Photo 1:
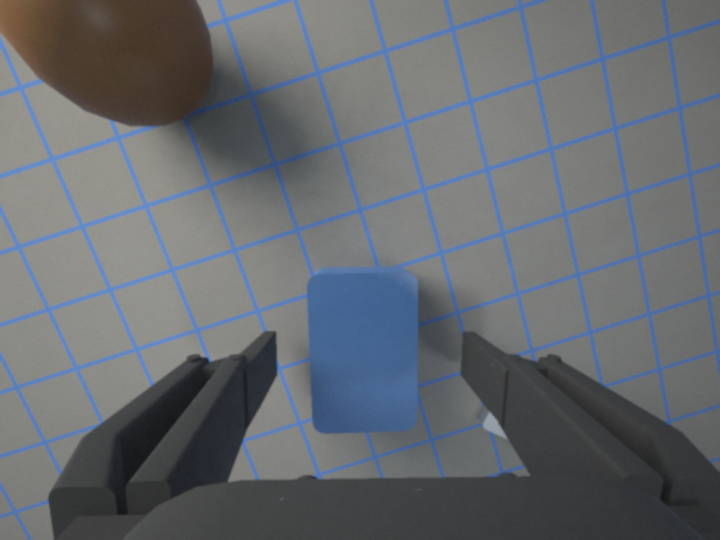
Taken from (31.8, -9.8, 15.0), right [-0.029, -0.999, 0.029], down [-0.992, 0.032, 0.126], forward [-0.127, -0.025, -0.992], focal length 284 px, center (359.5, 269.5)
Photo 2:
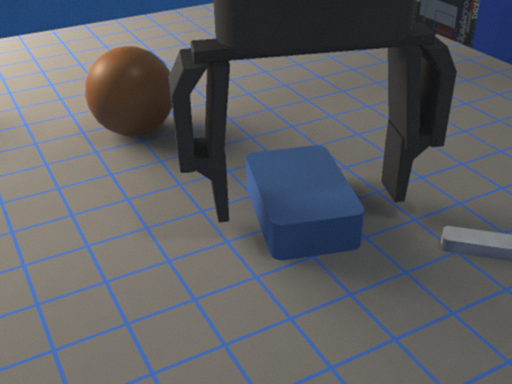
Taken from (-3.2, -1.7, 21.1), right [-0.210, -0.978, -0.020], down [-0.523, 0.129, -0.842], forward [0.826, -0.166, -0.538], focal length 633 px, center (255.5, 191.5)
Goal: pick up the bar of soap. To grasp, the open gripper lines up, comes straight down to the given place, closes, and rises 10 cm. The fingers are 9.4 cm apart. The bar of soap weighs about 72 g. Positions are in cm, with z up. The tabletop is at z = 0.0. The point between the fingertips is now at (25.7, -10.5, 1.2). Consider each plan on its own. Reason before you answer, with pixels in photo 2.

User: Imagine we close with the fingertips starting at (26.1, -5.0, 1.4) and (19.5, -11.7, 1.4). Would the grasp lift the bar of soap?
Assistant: Open fingertips: (210, 206) and (366, 260)
Their height above the table: 1.4 cm
Way in: clear.
The fingers overlap it by 0.9 cm from their tips.
They meet a corner or a slope.
That's too steep for friction to hold.
Answer: No

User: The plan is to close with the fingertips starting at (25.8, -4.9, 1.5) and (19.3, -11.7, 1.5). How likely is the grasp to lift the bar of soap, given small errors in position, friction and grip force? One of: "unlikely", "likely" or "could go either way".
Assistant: Open fingertips: (210, 207) and (367, 262)
Their height above the table: 1.5 cm
Way in: clear.
The fingers overlap it by 0.8 cm from their tips.
They meet a corner or a slope.
That's too steep for friction to hold.
Answer: unlikely

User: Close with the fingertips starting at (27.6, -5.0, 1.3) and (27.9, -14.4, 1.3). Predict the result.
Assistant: Open fingertips: (206, 193) and (359, 170)
Their height above the table: 1.3 cm
Way in: clear.
The fingers overlap it by 1.0 cm from their tips.
Width at the pads: 5.0 cm
Once gripped, the pads press on it head-on.
Weight: about 72 g
Center of mass: (300, 198), 1.7 cm horizontally from the middle of where it's gripped
The pads can hold that.
Answer: It's held firmly, and lifts cleanly.

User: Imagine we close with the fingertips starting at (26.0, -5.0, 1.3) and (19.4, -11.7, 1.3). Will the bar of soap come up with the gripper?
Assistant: Open fingertips: (210, 209) and (367, 264)
Their height above the table: 1.3 cm
Way in: clear.
The fingers overlap it by 1.0 cm from their tips.
They meet a corner or a slope.
That's too steep for friction to hold.
Answer: No

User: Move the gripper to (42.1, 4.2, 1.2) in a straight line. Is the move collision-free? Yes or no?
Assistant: Path of the gripper's tip: (308, 200) to (57, 109)
Height above the table: 1.2 cm to 1.2 cm
After 3.7 cm, a finger hits the bar of soap at (337, 166).
Answer: No

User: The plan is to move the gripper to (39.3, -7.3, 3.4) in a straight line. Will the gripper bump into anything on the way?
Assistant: Path of the gripper's tip: (308, 200) to (213, 79)
Height above the table: 1.2 cm to 3.4 cm
After 10.1 cm, a finger hits the ball at (155, 102).
Answer: Yes
